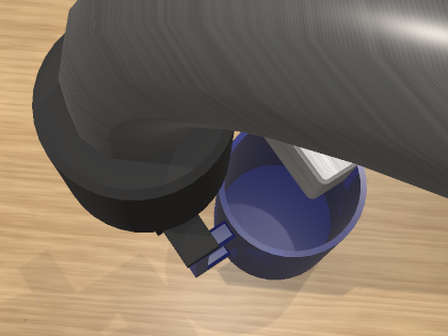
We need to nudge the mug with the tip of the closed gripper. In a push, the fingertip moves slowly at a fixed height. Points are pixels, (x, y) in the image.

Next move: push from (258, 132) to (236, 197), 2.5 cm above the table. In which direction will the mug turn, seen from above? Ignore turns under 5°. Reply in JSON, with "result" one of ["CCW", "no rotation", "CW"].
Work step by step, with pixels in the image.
In the image, it goes mostly down.
The center of mass is at (273, 211). Projected to the push's height, it's at (270, 217).
The push's line passes left of the center of mass.
Pushing down, left of the center of mass, turns it counterclockwise.
Answer: {"result": "CCW"}
